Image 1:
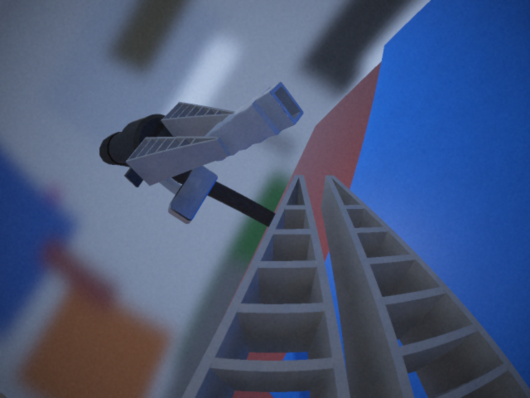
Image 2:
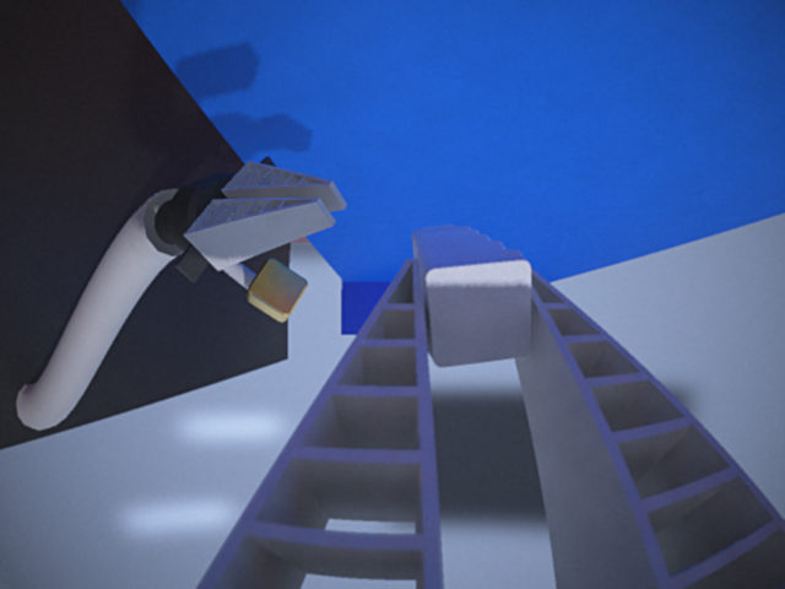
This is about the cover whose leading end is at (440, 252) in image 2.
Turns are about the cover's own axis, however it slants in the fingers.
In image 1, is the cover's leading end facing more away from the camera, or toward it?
toward

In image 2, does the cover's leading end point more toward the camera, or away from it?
away

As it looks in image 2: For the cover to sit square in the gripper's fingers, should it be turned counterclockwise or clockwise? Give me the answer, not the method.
clockwise

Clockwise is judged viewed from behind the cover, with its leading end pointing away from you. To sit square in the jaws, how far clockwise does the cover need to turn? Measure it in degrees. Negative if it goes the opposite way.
6.2
